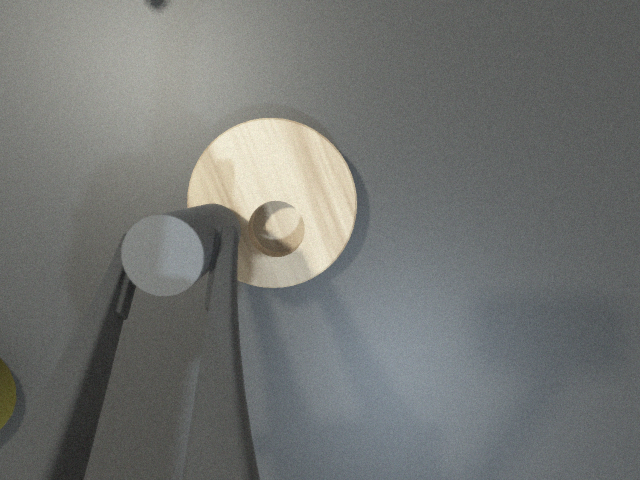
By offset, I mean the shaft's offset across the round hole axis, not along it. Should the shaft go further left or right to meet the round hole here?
right
